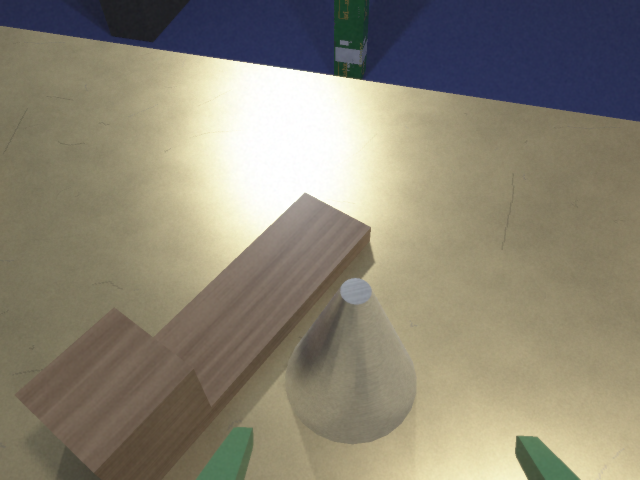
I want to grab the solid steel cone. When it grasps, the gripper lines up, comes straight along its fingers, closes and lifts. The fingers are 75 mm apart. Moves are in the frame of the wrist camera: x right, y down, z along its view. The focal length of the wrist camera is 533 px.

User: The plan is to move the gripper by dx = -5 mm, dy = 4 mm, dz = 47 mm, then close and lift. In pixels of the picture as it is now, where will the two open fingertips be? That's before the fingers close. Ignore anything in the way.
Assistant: [254, 400] and [454, 406]

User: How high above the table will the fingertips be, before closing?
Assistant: 9 mm

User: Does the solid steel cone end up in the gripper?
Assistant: No.

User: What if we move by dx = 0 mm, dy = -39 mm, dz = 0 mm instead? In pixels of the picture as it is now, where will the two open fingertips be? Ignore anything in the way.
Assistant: [253, 301] and [515, 307]

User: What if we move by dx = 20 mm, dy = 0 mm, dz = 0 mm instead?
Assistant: [323, 435] and [586, 444]

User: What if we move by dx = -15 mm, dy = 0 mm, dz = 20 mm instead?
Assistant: [215, 413] and [446, 420]

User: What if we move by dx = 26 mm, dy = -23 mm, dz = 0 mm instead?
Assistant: [342, 358] and [606, 364]

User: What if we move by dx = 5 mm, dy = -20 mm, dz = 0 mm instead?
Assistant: [269, 367] and [532, 374]

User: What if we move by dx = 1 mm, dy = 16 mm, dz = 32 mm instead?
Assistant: [266, 447] and [482, 454]
